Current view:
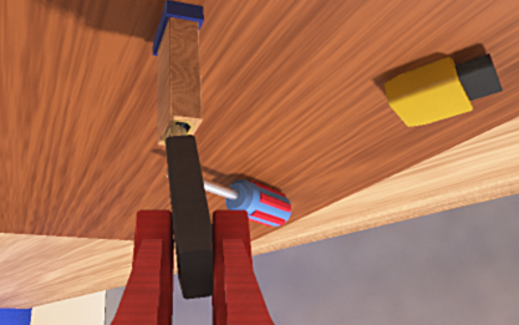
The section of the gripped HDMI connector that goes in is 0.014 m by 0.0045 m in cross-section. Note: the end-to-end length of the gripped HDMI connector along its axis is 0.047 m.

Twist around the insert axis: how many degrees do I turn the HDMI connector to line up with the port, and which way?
16°, clockwise

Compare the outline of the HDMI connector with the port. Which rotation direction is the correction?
Clockwise

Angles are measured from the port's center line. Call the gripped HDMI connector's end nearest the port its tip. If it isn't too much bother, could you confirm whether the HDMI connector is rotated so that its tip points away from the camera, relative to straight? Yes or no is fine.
Yes

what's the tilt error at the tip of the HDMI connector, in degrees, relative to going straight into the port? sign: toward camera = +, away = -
-28°

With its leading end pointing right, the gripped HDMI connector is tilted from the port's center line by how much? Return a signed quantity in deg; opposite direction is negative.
-4

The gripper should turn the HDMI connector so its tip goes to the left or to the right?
So the tip goes to the right.

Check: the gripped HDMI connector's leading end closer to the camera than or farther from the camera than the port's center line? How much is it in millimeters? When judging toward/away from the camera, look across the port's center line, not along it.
0.0 mm

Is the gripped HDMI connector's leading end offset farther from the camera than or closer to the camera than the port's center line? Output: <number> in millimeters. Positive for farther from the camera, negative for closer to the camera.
0.0
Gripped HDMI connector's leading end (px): [178, 143]
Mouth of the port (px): [178, 133]
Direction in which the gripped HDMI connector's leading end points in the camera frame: [-0.11, -0.63, 0.77]
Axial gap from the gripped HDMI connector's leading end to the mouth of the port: 3.3 mm
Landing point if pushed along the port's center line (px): [178, 133]
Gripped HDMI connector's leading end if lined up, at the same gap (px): [178, 143]
